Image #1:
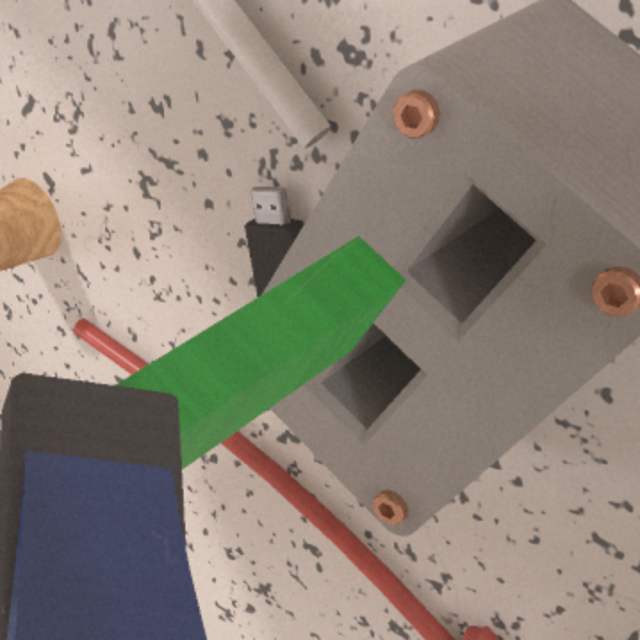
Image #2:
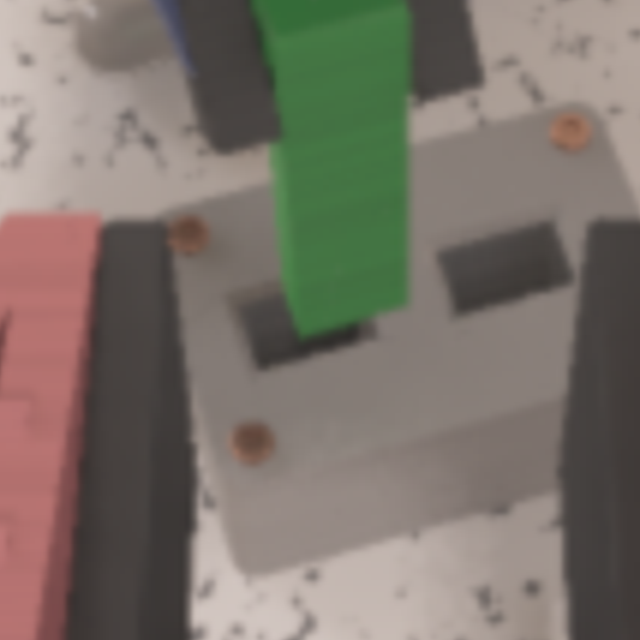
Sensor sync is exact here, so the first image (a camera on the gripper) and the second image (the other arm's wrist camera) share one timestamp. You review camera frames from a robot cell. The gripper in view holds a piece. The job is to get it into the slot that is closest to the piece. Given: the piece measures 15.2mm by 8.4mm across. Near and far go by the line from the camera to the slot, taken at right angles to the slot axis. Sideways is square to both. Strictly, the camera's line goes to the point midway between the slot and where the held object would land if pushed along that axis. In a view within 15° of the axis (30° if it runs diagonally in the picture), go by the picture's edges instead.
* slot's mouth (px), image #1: (461,261)
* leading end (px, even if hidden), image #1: (358,293)
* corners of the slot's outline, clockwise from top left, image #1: (466,188), (530,244), (456,328), (399,275)
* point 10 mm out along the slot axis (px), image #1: (418,290)
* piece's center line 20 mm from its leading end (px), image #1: (262,356)
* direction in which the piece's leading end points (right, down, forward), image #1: [0.73, -0.46, 0.51]
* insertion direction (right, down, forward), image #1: [0.73, -0.46, 0.50]
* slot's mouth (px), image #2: (307,316)
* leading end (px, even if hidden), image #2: (346,297)
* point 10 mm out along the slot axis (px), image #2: (305,283)
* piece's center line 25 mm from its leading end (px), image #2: (341,205)
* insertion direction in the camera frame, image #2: [0.01, 0.51, 0.86]
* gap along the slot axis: 0.0135 m
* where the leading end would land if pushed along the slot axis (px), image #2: (347,342)
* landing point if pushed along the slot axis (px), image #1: (416,254)
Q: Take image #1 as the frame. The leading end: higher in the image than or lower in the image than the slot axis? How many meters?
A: higher, 0.0042 m
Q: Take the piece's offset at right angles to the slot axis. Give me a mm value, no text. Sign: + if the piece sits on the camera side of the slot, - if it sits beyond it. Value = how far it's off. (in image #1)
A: -5.4
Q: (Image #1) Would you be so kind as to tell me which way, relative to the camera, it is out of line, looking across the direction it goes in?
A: Away from the camera
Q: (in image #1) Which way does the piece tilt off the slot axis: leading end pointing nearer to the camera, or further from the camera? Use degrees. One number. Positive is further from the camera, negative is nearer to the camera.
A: 1
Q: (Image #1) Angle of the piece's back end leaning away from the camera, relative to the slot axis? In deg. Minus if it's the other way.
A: -1
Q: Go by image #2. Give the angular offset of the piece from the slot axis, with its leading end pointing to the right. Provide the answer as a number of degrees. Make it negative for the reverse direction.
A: 1
